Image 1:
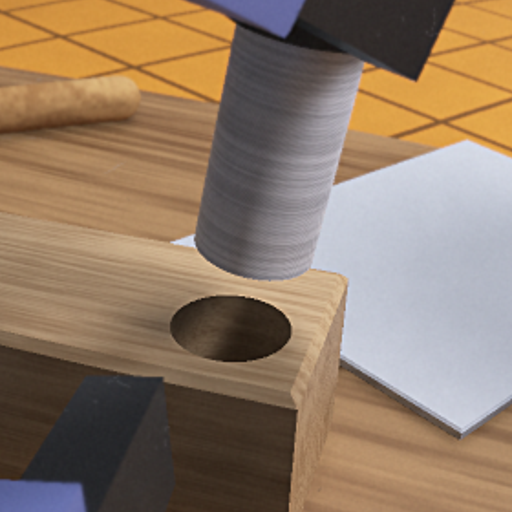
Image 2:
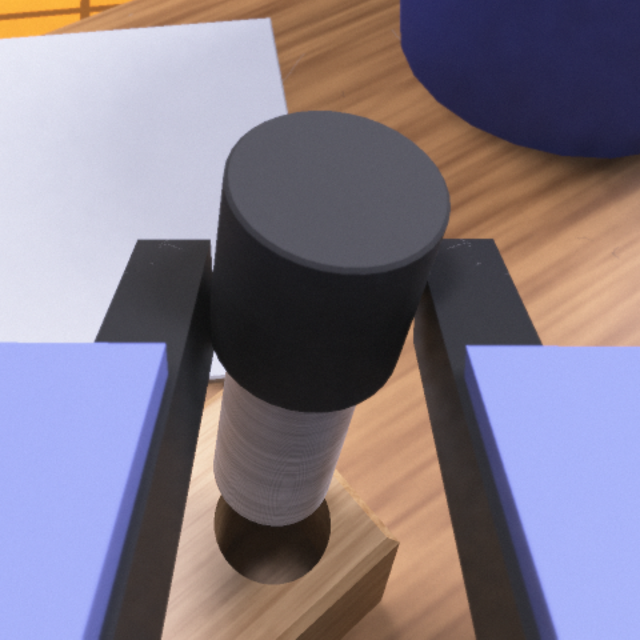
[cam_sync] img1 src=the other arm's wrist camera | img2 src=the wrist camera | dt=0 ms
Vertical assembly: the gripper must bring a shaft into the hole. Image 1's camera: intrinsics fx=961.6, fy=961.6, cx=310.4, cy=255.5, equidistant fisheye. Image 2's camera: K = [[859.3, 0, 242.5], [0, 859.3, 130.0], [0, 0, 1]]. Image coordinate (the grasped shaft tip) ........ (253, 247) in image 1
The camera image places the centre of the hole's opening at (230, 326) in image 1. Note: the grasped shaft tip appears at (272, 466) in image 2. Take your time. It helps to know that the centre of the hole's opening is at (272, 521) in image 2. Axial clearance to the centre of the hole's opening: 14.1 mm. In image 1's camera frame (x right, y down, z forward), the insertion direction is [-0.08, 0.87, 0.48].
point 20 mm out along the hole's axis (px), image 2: (272, 475)
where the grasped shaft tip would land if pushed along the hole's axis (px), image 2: (272, 498)
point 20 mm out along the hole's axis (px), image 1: (235, 219)
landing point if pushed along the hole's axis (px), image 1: (249, 320)
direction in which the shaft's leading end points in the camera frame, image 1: [-0.22, 0.84, 0.50]
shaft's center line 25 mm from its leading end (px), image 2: (291, 383)
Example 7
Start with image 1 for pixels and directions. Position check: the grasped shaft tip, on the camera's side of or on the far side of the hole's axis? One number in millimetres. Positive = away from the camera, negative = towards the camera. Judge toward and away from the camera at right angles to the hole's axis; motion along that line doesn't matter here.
2.3
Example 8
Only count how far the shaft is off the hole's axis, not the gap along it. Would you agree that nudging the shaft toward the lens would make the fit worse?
No
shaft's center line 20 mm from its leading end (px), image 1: (278, 135)
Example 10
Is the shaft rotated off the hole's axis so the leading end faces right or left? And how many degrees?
8° left
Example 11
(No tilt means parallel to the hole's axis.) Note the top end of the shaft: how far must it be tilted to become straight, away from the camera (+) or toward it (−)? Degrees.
2°
